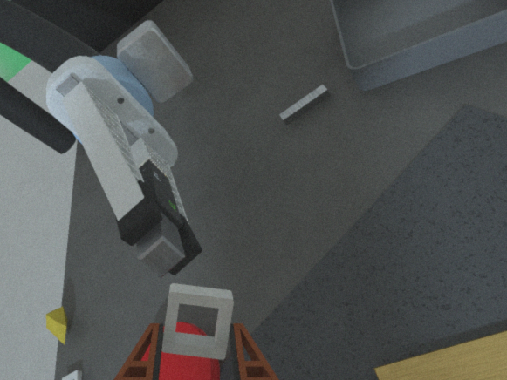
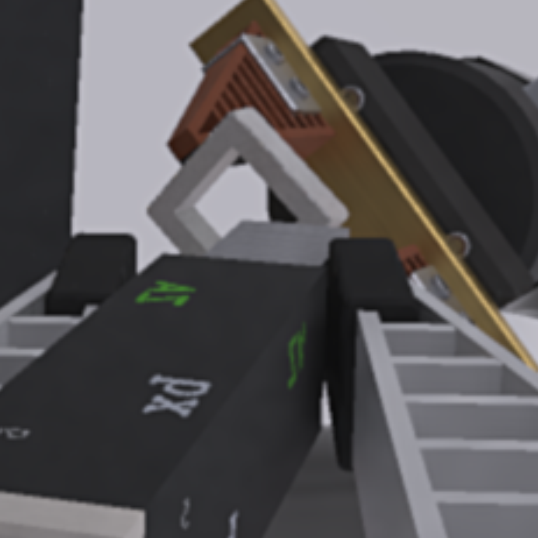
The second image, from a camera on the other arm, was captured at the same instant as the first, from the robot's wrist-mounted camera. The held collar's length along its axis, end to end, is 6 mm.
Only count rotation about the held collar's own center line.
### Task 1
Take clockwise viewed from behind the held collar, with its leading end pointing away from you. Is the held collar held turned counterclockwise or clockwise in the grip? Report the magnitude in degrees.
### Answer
8° clockwise
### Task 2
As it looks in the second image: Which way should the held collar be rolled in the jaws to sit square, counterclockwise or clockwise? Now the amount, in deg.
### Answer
8° clockwise
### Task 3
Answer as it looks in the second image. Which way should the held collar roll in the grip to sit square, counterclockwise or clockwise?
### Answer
clockwise
